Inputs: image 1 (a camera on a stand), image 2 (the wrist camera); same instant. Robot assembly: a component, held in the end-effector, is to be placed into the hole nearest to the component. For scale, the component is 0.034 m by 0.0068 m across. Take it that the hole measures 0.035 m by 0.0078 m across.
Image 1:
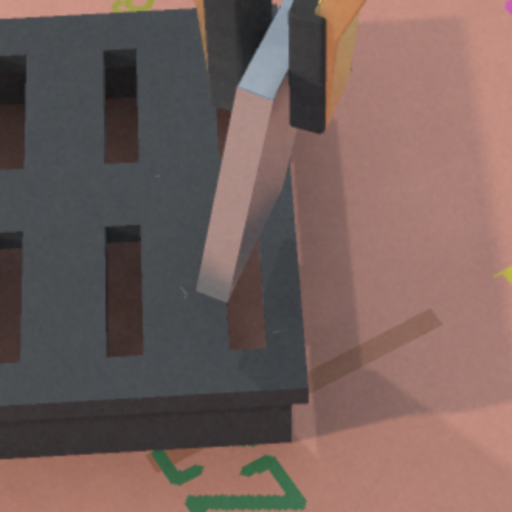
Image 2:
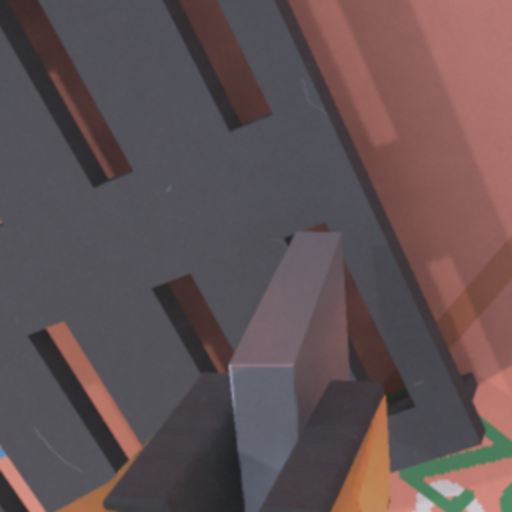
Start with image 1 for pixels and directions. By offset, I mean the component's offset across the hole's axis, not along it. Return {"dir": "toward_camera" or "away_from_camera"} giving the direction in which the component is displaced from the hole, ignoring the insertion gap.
{"dir": "away_from_camera"}

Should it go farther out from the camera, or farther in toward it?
Farther in toward the camera, 2.7 mm.

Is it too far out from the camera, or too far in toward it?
Too far out from the camera, 2.7 mm.

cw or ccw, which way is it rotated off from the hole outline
cw

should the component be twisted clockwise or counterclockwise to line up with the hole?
counterclockwise

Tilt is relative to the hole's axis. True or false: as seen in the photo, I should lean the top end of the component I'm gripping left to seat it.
True
